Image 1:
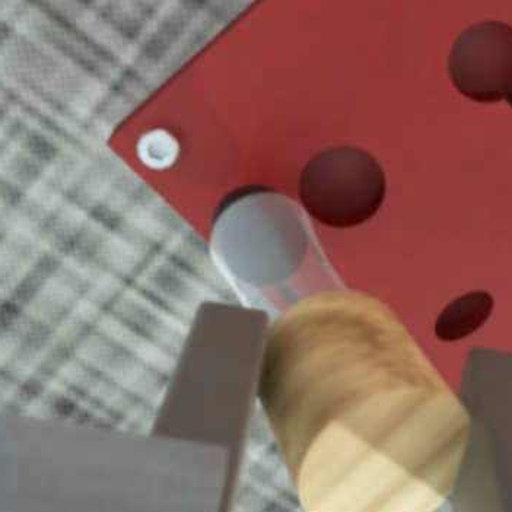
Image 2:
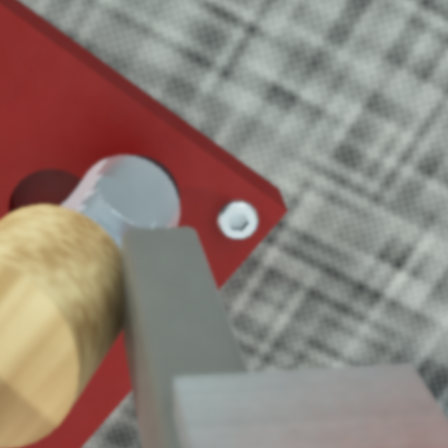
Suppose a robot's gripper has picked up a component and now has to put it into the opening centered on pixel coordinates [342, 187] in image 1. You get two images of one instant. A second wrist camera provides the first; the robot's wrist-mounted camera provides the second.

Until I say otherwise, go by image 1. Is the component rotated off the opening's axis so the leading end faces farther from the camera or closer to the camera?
Closer

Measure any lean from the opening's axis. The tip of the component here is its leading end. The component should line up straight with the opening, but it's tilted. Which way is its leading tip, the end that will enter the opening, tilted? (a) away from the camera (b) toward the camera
b

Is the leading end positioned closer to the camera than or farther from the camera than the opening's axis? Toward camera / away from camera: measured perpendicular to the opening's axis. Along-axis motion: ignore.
Farther

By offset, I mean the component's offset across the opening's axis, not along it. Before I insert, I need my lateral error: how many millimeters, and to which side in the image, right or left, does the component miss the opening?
14 mm, left

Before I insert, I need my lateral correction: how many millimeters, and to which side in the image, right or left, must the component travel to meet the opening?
14 mm, right

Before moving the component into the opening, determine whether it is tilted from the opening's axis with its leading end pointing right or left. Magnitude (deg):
Left, 15°

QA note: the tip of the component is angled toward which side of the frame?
Left

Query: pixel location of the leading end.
(250, 218)

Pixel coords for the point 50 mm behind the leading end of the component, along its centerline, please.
(364, 422)

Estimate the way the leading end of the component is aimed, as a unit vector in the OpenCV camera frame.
[-0.38, -0.48, 0.79]

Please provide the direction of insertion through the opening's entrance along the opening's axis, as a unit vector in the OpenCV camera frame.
[-0.12, -0.39, 0.91]

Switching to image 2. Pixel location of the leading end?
(140, 193)

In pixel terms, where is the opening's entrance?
(52, 210)

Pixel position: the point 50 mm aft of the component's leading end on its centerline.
(11, 327)

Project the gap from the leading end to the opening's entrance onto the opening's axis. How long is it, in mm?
7 mm

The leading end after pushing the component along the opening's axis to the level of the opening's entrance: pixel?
(139, 178)

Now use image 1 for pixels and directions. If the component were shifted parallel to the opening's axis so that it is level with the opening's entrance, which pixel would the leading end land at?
(250, 203)
